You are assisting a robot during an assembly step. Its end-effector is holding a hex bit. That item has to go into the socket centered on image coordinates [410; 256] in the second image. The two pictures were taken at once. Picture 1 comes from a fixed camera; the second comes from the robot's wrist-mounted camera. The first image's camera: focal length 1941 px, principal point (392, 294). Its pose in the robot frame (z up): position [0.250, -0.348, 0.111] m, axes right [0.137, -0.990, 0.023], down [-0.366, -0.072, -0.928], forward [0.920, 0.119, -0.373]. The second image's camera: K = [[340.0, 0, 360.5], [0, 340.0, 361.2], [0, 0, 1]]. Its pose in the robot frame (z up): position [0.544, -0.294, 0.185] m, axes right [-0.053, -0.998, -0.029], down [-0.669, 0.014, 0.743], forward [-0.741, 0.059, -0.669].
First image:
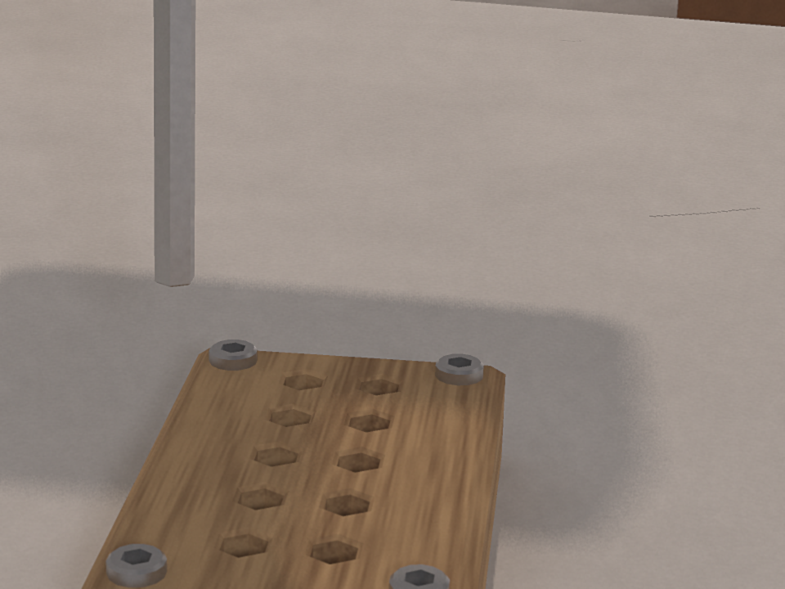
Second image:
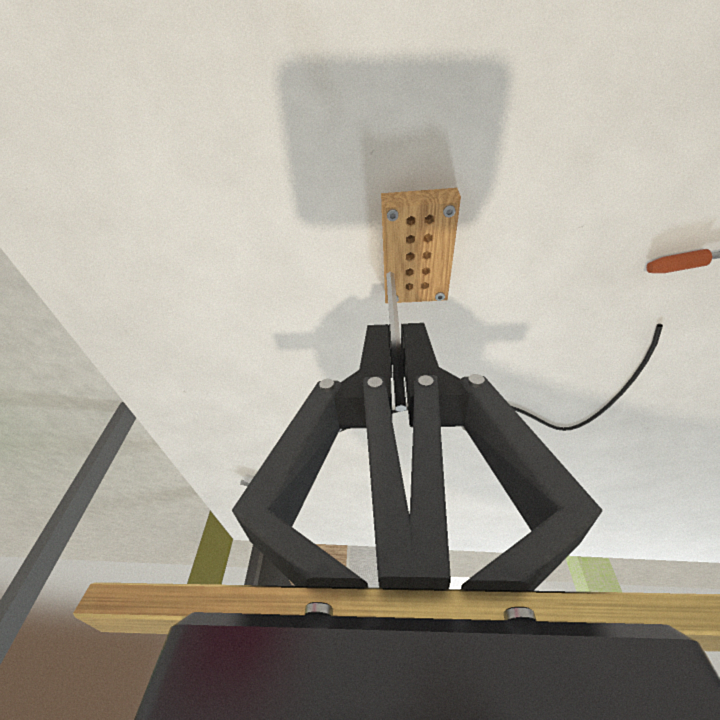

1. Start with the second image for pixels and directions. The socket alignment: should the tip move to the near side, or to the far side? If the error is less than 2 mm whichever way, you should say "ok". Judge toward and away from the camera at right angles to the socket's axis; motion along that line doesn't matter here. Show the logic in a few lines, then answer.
The second image: tip at (390, 275), socket at (410, 256)
The first image: tip at (174, 280), socket at (276, 453)
Let g be the gap along the axis, d the offset away from the second image's camera, and s the offset to the right in the second image
s ≈ -11.4 mm
In the second image it looks 7.3 mm out along the axis: 0.52 g + 0.85 d + 0.05 s = 7.3
In the first image it looks 18.9 mm out along the axis: 0.89 g - 0.45 d - 0.04 s = 18.9
Solving: g = 19.4 mm, d = -2.6 mm
Answer: Far side
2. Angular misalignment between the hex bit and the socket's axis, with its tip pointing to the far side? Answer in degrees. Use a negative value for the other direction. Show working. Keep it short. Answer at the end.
If it were straight, the hex bit would be seen about 34° from end-on
It's seen about 33° from end-on
Its back end leans 34 - 33 = 1° to the near side, so its tip points to the far side
Answer: 1
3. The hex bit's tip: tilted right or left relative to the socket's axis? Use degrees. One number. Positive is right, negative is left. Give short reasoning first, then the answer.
Tip at (390, 275)
50 mm back along its center line: (395, 341)
If it were straight, that would be at (393, 343)
The difference has a component of 2.0 px right
At about 2.4 px/mm, that's 2.0 / 2.4 = 0.8 mm
Its back end leans asin(0.8 / 50) = 1° that way, so its tip points left
Answer: -1
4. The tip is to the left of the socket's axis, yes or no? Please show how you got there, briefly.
Tip at (390, 275), socket at (410, 256)
Gap along the axis ≈ 19.4 mm
Pushed straight in, it lands at (389, 255)
Its miss has a component of 20.6 px left
Scale that way ≈ 1.81 px/mm
Offset = 20.6 / 1.81 = 11.4 mm
Answer: Yes
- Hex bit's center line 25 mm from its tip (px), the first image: (174, 57)
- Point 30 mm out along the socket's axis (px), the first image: (276, 200)
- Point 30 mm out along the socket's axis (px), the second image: (414, 288)
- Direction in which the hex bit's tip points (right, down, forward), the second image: [0.02, -0.73, 0.68]
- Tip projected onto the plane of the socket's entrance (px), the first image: (177, 440)
